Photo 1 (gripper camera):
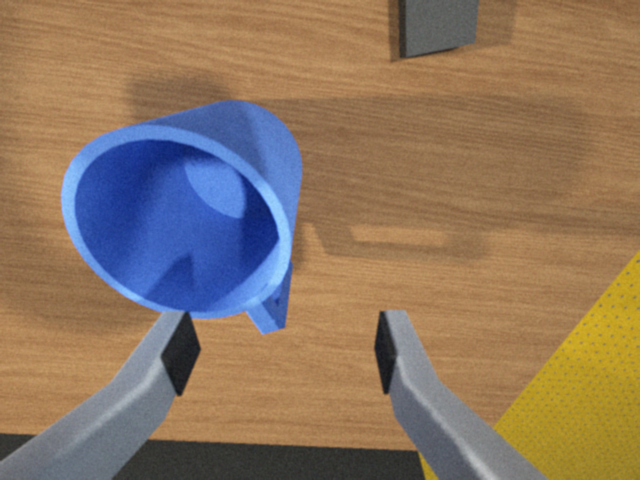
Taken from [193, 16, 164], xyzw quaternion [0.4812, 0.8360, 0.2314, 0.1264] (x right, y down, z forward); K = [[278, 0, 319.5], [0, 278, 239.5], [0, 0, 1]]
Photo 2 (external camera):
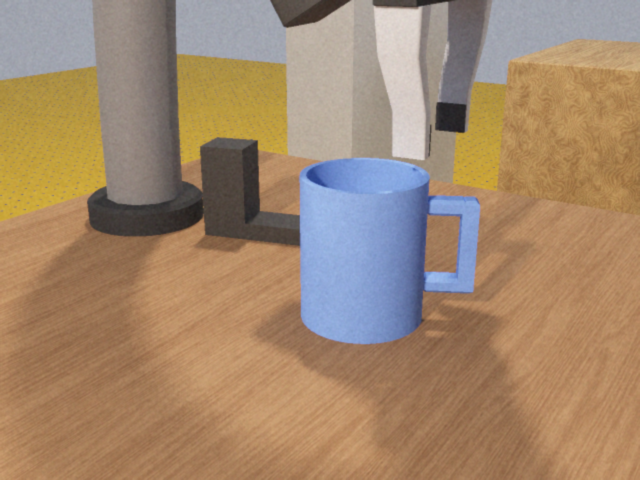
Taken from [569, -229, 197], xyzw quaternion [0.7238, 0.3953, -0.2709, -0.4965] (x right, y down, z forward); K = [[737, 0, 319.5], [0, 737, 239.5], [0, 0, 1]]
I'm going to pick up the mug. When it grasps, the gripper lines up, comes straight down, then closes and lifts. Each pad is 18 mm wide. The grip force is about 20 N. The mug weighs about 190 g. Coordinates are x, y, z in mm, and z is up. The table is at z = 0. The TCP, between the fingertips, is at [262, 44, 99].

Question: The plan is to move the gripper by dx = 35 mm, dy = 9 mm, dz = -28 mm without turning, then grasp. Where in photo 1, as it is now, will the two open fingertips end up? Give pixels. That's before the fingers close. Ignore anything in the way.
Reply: [214, 334] and [338, 333]

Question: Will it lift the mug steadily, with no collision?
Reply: No.

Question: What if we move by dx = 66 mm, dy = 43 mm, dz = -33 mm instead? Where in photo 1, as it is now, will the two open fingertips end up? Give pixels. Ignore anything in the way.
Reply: [254, 380] and [358, 379]

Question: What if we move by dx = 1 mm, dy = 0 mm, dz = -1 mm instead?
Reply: [196, 329] and [374, 328]
